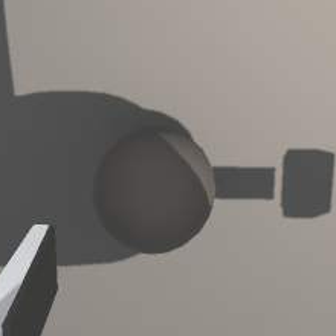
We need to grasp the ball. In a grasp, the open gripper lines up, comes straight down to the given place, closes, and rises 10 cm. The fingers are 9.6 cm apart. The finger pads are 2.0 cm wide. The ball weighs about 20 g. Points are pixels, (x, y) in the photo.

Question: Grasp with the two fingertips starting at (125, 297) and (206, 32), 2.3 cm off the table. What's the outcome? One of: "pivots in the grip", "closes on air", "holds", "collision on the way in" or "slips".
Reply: holds
